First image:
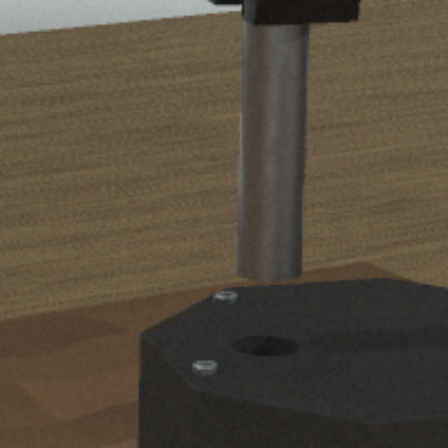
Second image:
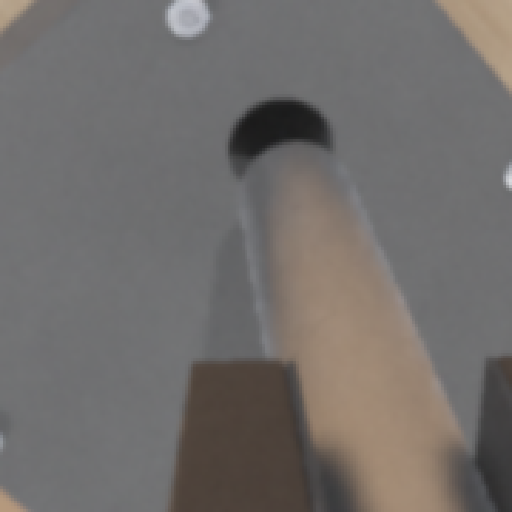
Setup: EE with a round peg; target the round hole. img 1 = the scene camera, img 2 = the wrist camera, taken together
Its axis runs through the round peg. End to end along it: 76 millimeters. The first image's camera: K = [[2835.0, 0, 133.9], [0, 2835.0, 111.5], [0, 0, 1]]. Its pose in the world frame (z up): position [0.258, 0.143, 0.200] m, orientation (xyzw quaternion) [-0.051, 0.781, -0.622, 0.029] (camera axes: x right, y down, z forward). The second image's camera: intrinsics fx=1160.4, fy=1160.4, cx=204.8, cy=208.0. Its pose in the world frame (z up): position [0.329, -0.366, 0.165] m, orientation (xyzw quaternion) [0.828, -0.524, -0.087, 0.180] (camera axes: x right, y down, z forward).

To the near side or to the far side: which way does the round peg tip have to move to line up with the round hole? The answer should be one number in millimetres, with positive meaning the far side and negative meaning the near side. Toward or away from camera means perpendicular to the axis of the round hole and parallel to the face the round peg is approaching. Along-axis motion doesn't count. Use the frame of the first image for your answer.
-0.1

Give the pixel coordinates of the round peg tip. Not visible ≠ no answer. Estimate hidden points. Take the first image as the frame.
(268, 272)

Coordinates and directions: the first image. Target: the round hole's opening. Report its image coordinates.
(265, 346)

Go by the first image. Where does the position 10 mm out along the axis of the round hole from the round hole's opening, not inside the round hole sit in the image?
(267, 298)

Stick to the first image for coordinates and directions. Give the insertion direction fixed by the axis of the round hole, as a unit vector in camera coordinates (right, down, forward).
[-0.02, 0.97, 0.22]

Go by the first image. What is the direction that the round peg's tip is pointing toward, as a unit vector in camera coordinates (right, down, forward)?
[-0.02, 0.97, 0.22]

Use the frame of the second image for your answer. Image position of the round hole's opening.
(281, 149)

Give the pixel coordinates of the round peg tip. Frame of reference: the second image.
(295, 196)

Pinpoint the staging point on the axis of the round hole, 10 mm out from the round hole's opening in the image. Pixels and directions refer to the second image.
(290, 177)

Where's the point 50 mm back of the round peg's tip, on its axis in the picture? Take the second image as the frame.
(372, 450)

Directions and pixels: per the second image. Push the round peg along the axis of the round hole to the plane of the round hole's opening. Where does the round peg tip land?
(281, 150)

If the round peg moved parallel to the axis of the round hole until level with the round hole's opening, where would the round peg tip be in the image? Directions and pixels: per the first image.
(266, 345)
